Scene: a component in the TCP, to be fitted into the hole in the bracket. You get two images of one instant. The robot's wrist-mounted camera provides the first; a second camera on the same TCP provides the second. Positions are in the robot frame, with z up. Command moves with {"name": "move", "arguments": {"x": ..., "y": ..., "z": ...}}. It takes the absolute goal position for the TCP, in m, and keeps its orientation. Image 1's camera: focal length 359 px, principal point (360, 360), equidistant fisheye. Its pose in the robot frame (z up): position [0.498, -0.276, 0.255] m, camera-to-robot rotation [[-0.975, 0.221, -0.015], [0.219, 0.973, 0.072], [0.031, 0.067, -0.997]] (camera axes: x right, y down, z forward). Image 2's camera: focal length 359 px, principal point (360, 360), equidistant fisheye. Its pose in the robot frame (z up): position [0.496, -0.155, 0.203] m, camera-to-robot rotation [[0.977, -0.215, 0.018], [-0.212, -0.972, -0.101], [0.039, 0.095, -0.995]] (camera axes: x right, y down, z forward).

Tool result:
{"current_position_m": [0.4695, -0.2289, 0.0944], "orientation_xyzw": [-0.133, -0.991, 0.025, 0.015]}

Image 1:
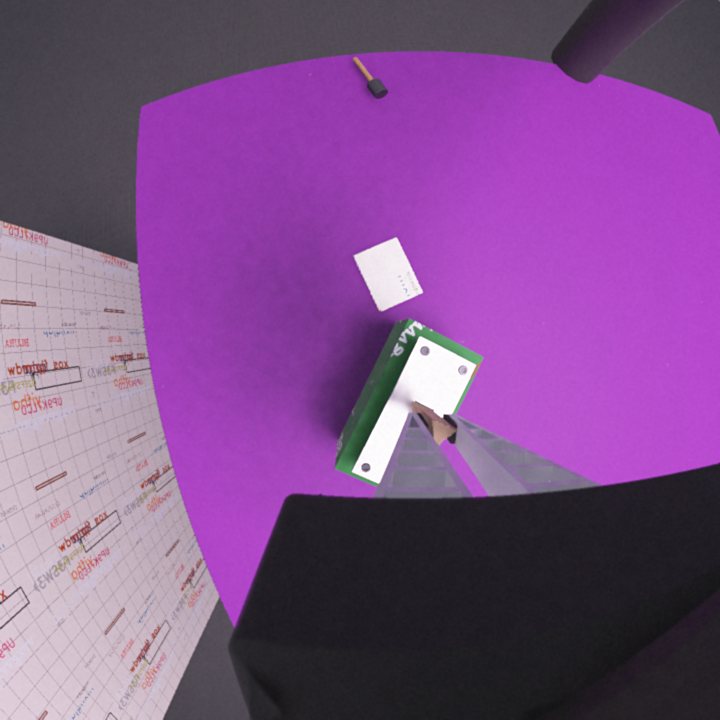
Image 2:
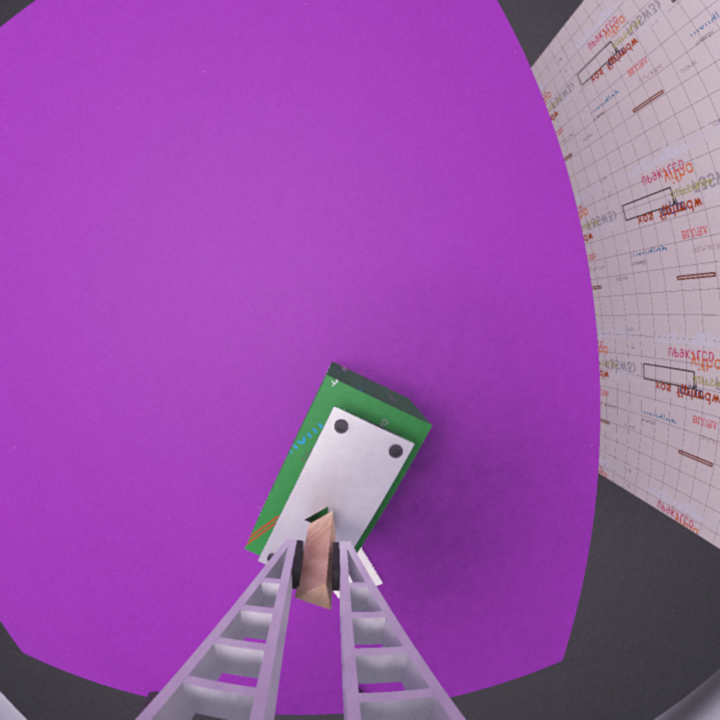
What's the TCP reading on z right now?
0.0944
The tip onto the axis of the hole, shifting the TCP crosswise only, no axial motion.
{"name": "move", "arguments": {"x": 0.4676, "y": -0.2278, "z": 0.0944}}
